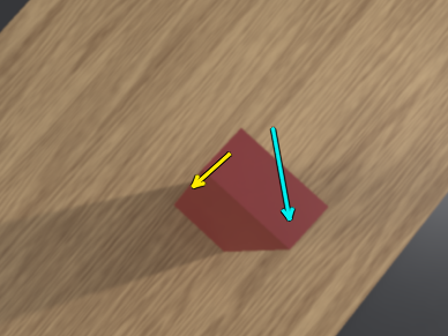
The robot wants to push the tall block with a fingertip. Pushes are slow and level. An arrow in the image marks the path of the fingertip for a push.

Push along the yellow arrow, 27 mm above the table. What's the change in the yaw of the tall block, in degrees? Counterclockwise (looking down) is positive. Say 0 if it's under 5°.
30
